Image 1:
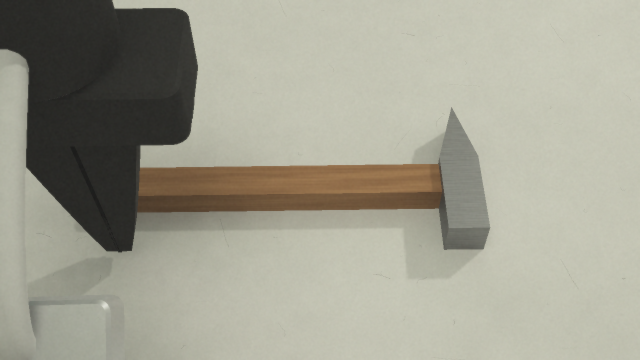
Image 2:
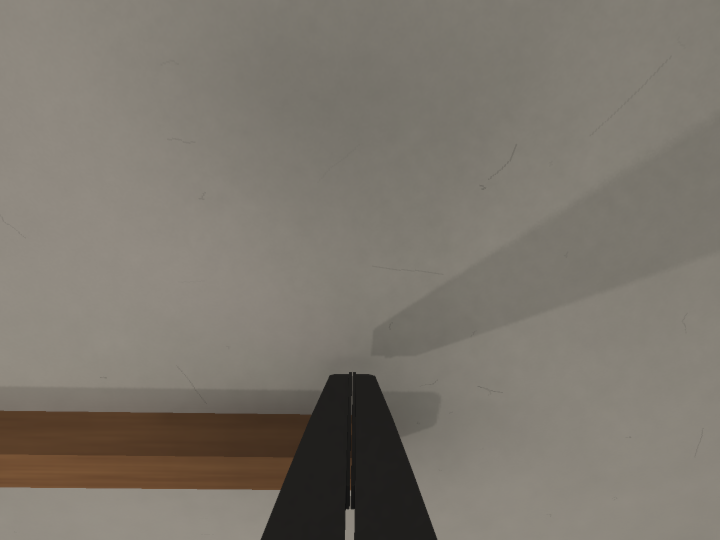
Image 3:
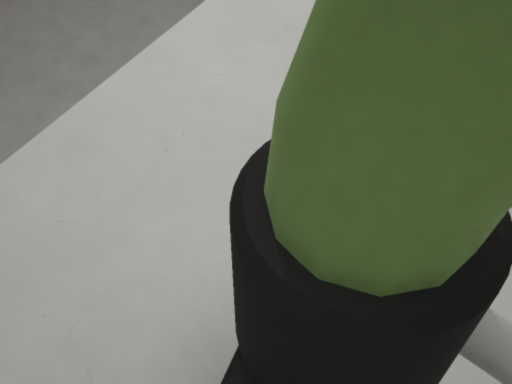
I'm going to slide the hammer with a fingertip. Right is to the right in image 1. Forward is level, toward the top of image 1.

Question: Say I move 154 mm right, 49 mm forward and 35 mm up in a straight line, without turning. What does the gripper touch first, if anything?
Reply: Nothing
